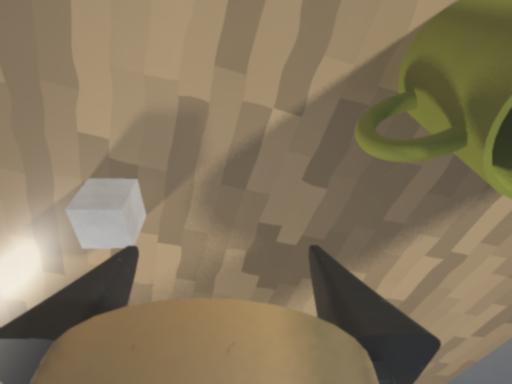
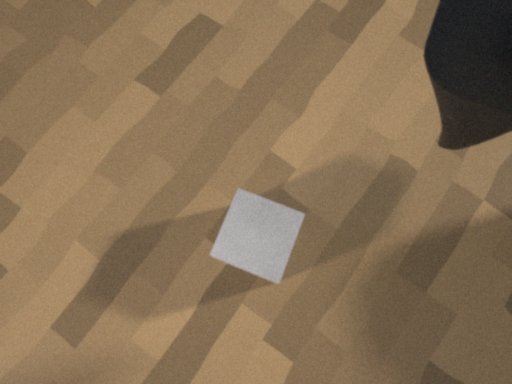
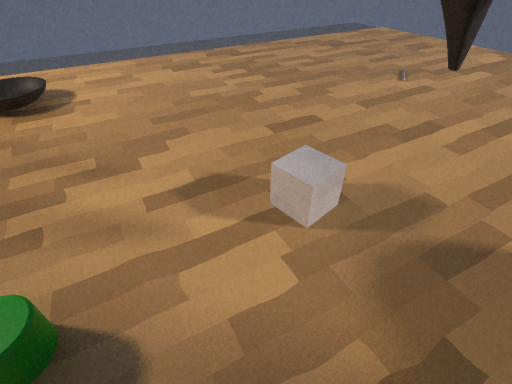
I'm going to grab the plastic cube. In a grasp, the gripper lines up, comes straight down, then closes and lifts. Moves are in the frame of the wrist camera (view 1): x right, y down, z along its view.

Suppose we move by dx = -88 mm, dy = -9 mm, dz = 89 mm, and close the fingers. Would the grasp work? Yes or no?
Yes

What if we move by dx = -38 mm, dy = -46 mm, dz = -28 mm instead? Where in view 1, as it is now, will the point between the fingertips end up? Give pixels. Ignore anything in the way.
(96, 121)

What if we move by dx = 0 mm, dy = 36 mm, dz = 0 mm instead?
(224, 338)
